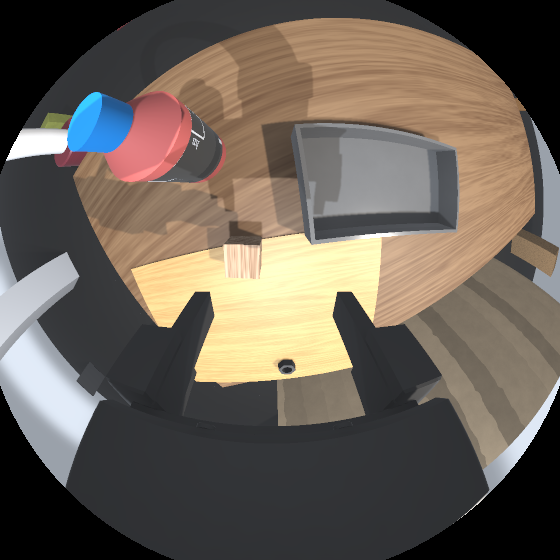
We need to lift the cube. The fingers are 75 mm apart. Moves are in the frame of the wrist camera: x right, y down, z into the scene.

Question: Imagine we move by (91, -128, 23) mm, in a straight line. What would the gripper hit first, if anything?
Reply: Nothing
